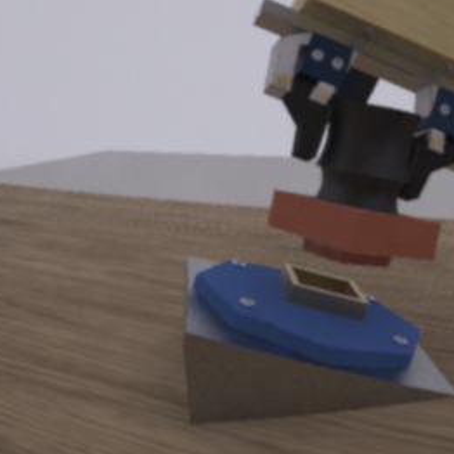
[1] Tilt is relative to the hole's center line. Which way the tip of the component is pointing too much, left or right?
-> It points too much to the right.

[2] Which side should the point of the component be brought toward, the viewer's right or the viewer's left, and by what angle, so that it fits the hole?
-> The viewer's left, 7°

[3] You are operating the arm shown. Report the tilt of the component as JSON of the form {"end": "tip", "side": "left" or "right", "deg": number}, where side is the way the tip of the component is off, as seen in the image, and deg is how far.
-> {"end": "tip", "side": "right", "deg": 7}

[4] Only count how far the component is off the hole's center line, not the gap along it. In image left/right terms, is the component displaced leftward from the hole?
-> No

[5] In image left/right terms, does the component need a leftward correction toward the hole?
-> Yes

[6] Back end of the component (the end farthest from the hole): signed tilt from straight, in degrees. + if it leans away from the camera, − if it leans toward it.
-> 5°

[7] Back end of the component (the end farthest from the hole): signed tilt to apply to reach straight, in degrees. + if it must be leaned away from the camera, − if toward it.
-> -5°

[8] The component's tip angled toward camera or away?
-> toward
